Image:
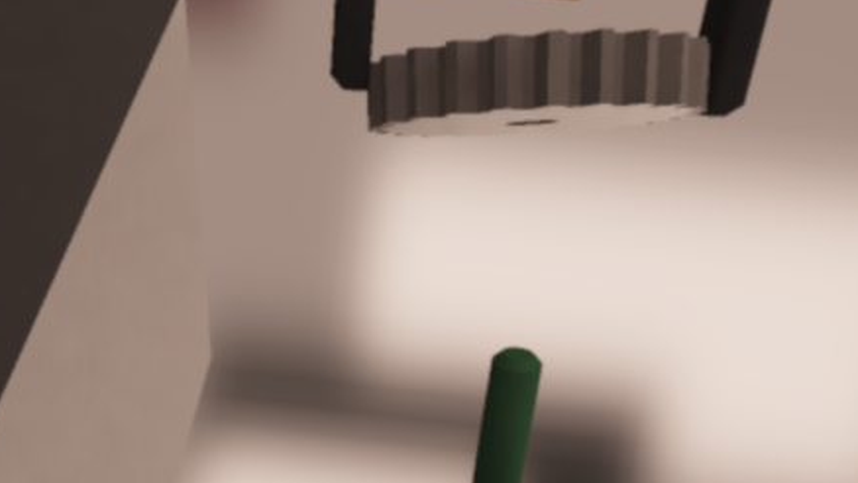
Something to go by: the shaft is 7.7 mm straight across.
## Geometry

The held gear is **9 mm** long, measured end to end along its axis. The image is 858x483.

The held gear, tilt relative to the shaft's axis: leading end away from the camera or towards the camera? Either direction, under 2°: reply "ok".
Towards

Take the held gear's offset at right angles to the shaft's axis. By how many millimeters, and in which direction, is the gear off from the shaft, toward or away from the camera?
15.6 mm away from the camera
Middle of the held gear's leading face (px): (531, 122)
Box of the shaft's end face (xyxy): [501, 346, 535, 359]
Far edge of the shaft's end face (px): (519, 347)
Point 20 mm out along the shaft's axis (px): (541, 219)
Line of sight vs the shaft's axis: 68.0°
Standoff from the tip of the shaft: 29.6 mm
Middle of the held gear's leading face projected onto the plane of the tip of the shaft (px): (500, 313)
